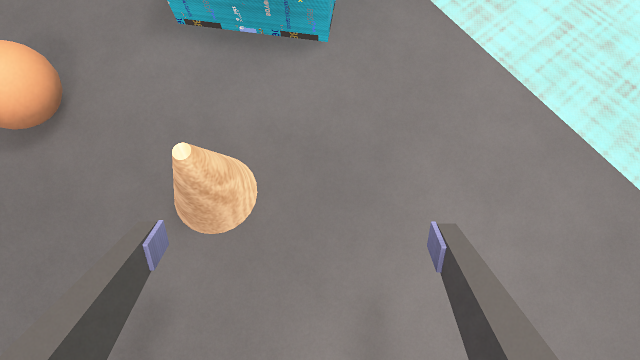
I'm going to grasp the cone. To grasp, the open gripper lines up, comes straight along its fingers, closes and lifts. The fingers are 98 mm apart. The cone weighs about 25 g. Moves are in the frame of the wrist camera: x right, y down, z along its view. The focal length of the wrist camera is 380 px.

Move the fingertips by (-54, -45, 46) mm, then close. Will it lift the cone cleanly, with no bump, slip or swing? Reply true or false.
true

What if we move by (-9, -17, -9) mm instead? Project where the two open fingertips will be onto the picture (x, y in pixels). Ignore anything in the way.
(129, 186) and (409, 187)
